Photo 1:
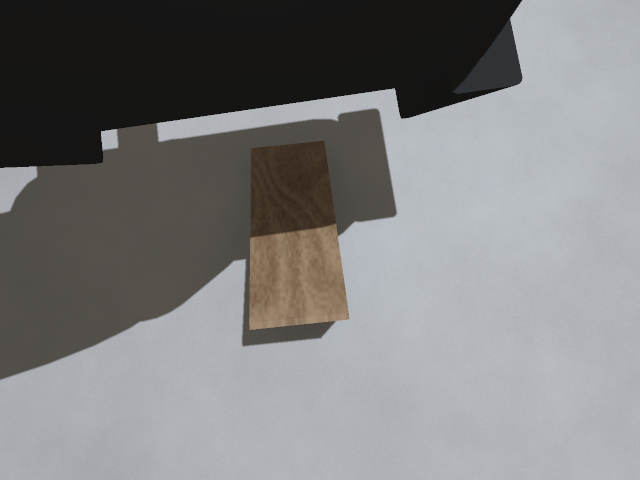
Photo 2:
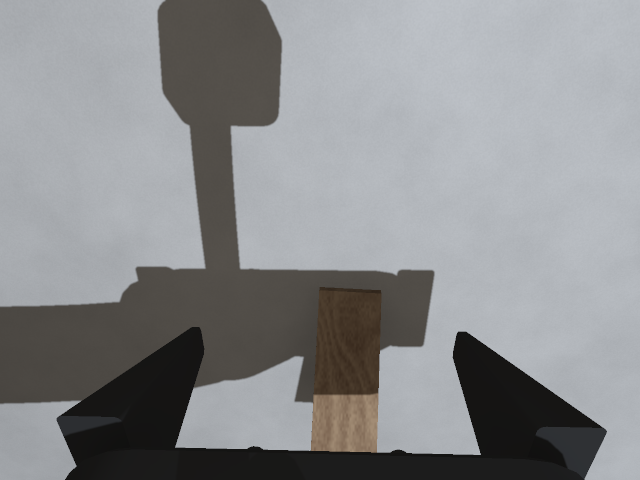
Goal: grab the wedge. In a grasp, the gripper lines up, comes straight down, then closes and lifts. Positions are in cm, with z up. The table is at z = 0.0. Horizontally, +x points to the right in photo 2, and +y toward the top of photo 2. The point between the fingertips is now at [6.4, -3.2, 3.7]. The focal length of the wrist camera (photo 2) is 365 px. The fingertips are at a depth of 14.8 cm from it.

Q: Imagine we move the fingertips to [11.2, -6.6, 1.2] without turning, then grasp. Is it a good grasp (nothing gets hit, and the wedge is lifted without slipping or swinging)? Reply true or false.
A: false

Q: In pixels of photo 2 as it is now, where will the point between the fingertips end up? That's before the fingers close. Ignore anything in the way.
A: [423, 363]

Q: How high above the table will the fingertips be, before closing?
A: 1.2 cm

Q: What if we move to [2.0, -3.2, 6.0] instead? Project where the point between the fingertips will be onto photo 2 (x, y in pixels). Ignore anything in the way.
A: [200, 383]

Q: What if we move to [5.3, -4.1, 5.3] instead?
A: [296, 386]

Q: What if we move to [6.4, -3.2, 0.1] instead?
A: [328, 291]

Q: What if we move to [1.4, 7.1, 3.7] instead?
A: [158, 56]

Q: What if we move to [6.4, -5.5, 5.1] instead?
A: [326, 410]

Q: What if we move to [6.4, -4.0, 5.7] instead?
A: [327, 394]
